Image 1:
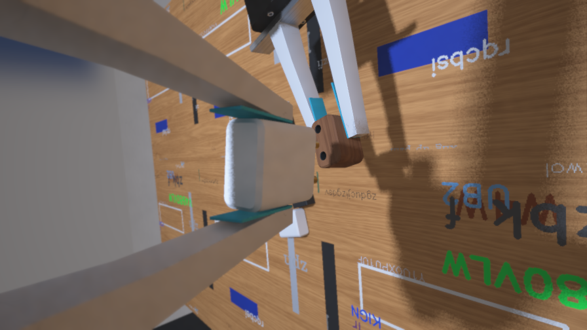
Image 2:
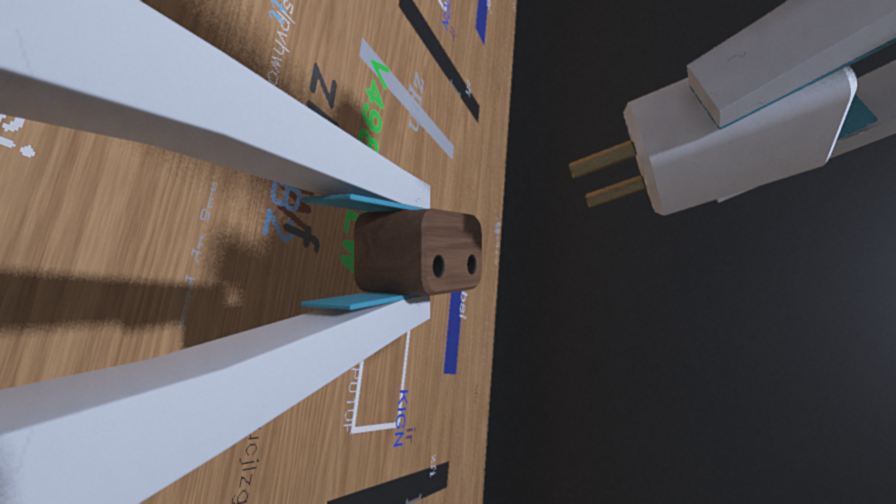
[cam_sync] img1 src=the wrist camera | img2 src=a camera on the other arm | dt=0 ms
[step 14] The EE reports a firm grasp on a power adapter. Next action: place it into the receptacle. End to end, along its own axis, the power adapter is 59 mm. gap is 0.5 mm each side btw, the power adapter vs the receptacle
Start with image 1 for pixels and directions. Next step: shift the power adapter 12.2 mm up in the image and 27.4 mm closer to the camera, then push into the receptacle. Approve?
Not yet. That move goes the wrong way. Swing the power adapter's rear end 18° farther from the camera, pivoting on its tip. Turn it 20° counterclockwise, as seen from its rear end. Move the power adapter 12.2 mm up in the image and 27.4 mm farther from the camera. Then push it straight in.

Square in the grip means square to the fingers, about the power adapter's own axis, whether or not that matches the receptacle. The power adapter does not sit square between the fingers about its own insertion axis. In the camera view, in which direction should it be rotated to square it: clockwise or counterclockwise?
Counterclockwise

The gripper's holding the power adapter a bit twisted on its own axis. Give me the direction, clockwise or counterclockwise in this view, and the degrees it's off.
Clockwise, 4°
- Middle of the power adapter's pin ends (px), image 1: (315, 162)
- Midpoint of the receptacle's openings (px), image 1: (320, 142)
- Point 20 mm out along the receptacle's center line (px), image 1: (297, 141)
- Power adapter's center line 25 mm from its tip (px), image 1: (289, 163)
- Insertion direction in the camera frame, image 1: [0.78, 0.00, 0.62]
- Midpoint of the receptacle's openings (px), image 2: (456, 265)
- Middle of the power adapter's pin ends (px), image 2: (579, 187)
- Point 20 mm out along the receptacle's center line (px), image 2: (524, 266)
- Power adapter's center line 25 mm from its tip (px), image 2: (672, 153)
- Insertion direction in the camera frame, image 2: [-0.87, 0.00, 0.50]
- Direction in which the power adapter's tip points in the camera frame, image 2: [-0.87, 0.30, 0.39]
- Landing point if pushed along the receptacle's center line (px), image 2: (487, 193)
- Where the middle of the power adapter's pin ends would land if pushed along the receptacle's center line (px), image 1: (350, 162)

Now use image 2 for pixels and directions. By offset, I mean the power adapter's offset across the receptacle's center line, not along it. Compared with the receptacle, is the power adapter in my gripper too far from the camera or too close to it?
It's too far from the camera.

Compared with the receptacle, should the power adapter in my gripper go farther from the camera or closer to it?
It should go closer to the camera.
